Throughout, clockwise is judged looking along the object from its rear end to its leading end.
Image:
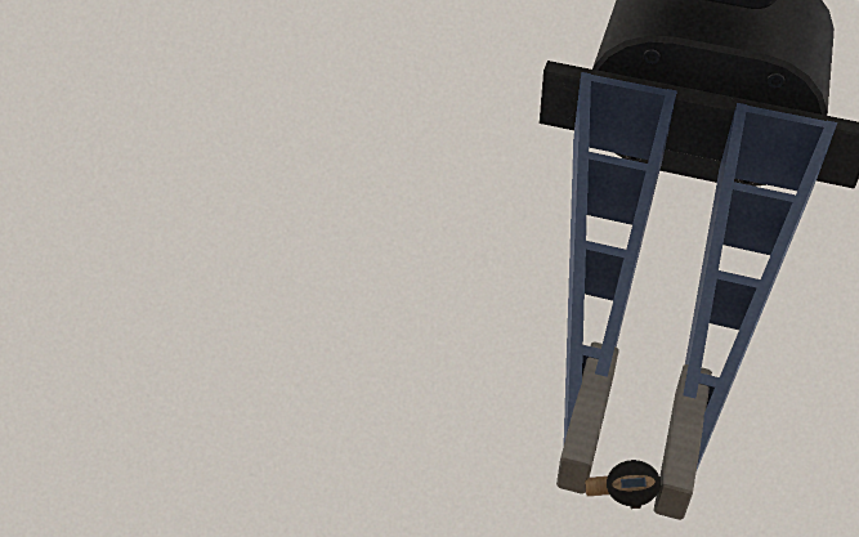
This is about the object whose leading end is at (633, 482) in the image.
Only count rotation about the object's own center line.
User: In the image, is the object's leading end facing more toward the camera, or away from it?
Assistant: Toward

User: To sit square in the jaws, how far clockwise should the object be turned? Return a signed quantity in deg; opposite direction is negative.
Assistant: -19

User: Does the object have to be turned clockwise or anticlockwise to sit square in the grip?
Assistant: Anticlockwise
